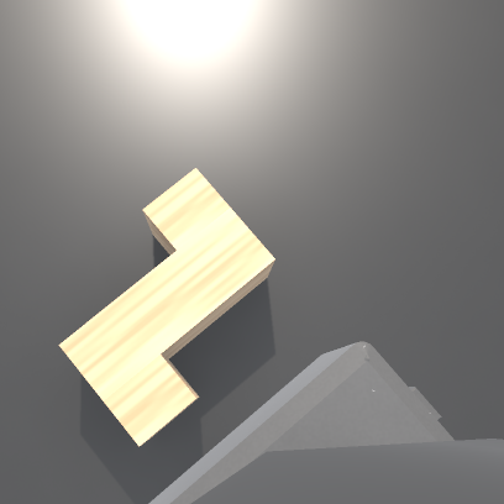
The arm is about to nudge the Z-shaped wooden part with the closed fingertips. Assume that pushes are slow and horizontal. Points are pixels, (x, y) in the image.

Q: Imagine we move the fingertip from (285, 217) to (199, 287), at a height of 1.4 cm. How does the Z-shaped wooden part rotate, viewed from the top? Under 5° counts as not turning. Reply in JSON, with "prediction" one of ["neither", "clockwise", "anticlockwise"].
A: {"prediction": "neither"}
